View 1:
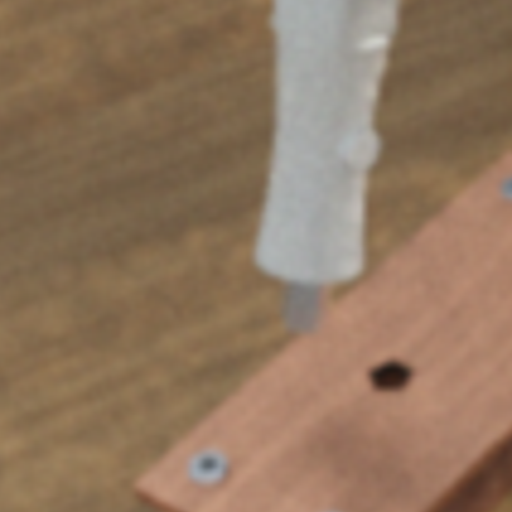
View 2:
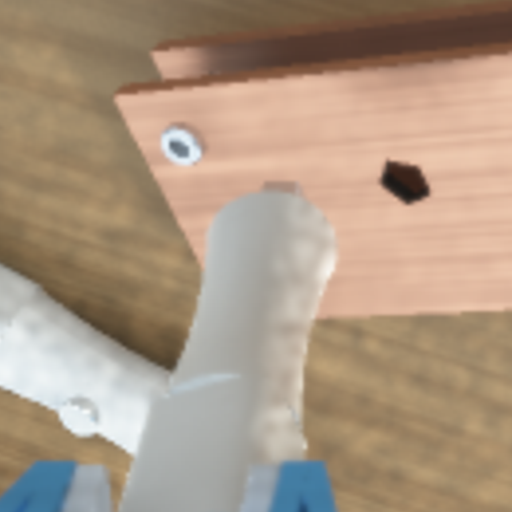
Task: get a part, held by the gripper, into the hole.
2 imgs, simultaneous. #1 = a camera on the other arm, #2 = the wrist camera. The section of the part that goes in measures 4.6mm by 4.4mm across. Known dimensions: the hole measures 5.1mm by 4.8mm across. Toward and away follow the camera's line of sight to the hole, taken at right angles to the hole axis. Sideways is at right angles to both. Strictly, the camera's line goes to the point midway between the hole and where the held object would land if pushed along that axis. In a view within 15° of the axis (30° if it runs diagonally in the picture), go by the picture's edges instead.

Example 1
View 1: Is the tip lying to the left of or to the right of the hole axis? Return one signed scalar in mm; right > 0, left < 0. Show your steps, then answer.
Tip at (303, 324), hole at (390, 375)
Gap along the axis ≈ 8.8 mm
Pushed straight in, it lands at (314, 387)
Its miss has a component of 77.0 px left
Scale that way ≈ 9.8 px/mm
Offset = 77.0 / 9.8 = 7.9 mm
Final answer: -7.9
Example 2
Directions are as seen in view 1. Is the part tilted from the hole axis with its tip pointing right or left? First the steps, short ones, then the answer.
Tip at (303, 324)
30 mm back along its center line: (332, 38)
If it were straight, that would be at (260, 81)
The difference has a component of 77.5 px right
At about 10.84 px/mm, that's 77.5 / 10.84 = 7.1 mm
Its back end leans asin(7.1 / 30) = 14° that way, so its tip points left
Final answer: Left
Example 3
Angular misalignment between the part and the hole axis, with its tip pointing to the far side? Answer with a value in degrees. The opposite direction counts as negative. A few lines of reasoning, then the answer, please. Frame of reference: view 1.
If it were straight, the part would be seen about 49° from end-on
It's seen about 65° from end-on
Its back end leans 65 - 49 = 16° to the far side, so its tip points to the near side
Final answer: -16
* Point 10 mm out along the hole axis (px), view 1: (379, 302)
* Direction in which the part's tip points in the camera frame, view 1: [-0.14, 0.83, 0.54]
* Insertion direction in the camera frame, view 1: [0.05, 0.63, 0.78]
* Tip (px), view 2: (283, 199)
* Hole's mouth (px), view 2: (404, 182)
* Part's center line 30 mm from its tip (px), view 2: (228, 425)
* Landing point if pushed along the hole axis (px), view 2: (327, 136)
